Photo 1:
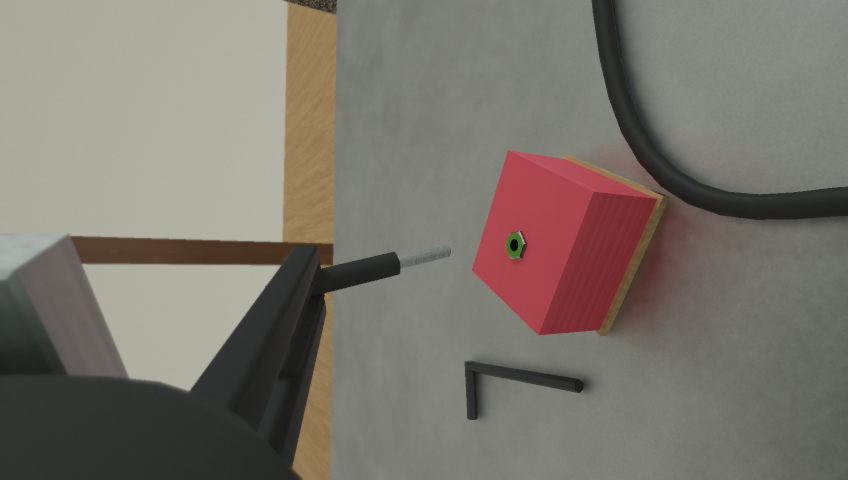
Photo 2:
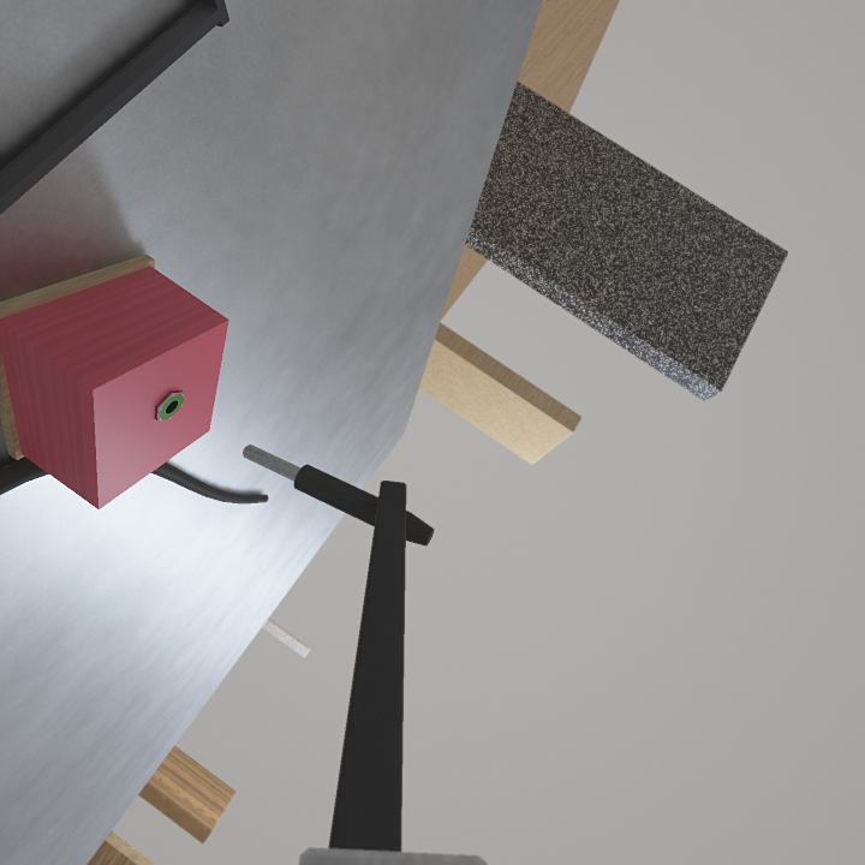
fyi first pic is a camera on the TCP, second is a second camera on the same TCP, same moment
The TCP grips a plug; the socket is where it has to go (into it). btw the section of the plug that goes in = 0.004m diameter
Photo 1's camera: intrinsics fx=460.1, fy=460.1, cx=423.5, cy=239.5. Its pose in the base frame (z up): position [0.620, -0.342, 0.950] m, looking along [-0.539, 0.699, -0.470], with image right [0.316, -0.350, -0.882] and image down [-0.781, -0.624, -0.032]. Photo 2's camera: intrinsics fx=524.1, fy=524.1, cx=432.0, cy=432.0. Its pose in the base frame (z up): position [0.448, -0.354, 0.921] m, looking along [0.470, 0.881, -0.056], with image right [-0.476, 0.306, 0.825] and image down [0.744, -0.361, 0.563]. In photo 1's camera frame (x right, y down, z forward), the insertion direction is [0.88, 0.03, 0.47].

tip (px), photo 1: (449, 250)
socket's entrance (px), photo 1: (514, 245)
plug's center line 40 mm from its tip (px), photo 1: (323, 280)
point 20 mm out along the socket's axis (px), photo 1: (464, 243)
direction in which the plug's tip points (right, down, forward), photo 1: [0.91, -0.21, 0.36]
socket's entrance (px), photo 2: (171, 407)
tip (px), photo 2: (246, 450)
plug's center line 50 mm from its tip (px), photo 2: (409, 527)
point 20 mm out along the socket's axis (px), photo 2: (229, 447)
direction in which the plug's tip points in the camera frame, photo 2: [-0.90, -0.38, 0.23]
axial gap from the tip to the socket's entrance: 24.6 mm
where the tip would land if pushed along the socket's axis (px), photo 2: (173, 399)
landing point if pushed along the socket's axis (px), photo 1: (511, 251)

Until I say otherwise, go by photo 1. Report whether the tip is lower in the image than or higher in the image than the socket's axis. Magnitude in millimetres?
lower, 2.3 mm

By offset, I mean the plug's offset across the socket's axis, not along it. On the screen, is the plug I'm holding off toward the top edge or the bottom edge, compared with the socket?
bottom

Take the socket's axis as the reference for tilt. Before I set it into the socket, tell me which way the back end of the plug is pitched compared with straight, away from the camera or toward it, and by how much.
Away from the camera by 6°

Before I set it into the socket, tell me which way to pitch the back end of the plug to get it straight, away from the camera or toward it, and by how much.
Toward the camera by 6°

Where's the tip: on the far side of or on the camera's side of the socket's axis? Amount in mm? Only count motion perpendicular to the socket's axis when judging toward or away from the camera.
far side, 1.6 mm

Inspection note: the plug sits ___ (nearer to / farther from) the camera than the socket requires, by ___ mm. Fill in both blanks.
Farther from, 1.6 mm

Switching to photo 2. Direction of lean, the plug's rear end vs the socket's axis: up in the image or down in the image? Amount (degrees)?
up, 8°

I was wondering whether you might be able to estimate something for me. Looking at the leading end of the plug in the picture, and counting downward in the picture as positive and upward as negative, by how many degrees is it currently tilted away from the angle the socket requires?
+8°
